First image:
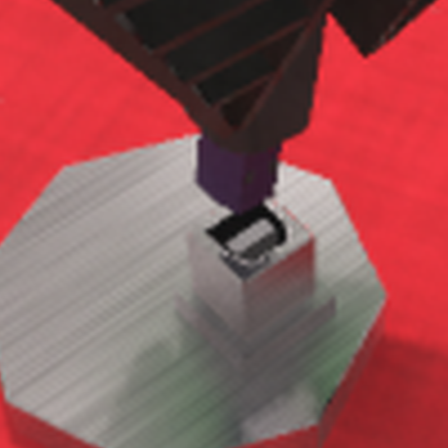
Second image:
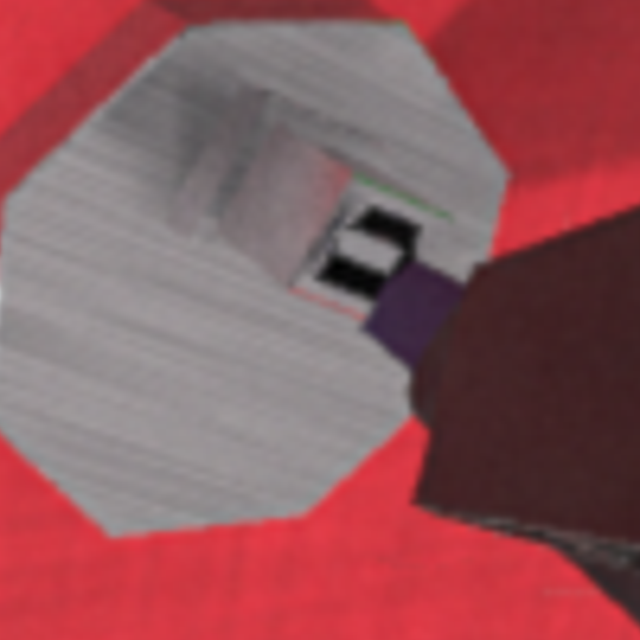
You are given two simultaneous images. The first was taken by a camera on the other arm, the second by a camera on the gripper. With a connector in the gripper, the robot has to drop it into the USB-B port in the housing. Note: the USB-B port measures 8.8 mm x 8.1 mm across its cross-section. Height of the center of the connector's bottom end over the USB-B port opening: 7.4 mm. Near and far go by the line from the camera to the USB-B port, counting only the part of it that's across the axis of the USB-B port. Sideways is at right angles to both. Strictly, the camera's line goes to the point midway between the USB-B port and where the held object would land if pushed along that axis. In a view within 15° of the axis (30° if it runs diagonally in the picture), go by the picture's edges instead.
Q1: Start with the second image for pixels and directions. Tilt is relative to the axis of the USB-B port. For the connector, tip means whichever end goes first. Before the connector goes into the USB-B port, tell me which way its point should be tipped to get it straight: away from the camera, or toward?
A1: Toward
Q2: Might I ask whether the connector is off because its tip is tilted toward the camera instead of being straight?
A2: No
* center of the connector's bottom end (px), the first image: (238, 188)
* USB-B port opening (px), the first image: (250, 232)
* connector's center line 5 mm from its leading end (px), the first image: (241, 159)
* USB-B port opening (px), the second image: (373, 254)
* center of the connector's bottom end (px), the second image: (418, 307)
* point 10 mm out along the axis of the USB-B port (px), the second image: (444, 304)
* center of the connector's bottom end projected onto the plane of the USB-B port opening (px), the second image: (367, 270)
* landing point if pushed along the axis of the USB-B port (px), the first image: (240, 226)
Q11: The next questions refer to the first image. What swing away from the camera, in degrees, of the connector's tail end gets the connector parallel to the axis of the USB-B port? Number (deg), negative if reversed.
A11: -5
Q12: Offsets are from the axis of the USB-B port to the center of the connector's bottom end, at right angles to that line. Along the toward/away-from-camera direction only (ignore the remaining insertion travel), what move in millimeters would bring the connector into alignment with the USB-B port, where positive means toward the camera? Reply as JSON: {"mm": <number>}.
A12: {"mm": 1}
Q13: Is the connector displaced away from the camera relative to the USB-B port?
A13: Yes
